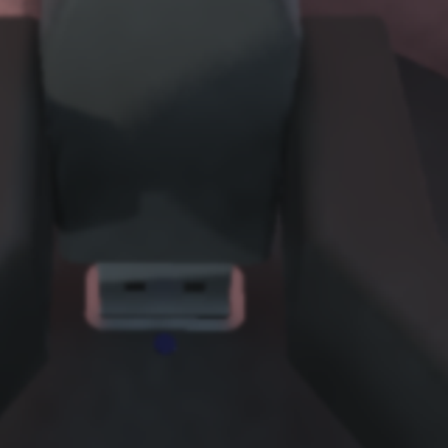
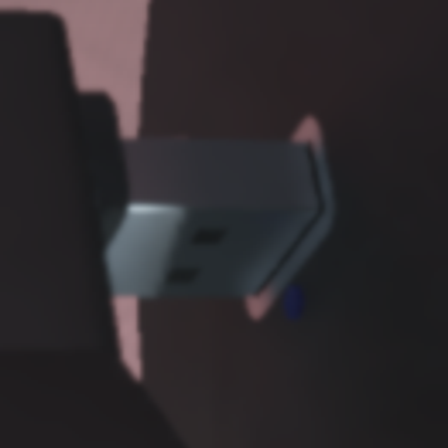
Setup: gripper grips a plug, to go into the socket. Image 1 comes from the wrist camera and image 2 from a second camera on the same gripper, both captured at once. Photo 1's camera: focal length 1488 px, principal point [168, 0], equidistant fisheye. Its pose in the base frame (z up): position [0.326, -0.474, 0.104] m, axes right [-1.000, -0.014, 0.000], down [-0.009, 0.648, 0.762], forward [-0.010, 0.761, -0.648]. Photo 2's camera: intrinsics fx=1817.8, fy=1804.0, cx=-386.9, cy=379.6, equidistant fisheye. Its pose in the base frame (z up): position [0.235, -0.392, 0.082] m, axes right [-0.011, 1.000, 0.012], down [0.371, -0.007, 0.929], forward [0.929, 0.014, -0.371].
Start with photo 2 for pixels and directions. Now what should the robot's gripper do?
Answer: It's lined up and straight, so slide it straight in.

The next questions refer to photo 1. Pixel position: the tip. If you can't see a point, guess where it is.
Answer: [164, 295]

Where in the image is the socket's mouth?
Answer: [164, 296]

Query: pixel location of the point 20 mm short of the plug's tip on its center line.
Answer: [166, 177]

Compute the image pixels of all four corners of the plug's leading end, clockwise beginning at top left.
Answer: [100, 274], [227, 275], [229, 316], [99, 316]

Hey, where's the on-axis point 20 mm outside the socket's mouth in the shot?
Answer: [167, 178]

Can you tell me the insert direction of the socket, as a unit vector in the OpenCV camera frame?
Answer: [-0.01, 0.65, 0.76]

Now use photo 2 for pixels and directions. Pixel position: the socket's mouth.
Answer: [282, 222]

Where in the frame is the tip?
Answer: [280, 222]

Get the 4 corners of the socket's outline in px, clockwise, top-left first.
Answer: [311, 135], [326, 210], [255, 301], [244, 231]

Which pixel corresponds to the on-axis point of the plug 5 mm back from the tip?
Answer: [200, 221]

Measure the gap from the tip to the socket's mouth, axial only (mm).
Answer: 0.2

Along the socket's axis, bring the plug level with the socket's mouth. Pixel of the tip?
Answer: [282, 222]

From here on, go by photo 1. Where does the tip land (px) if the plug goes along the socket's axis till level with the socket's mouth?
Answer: [164, 296]
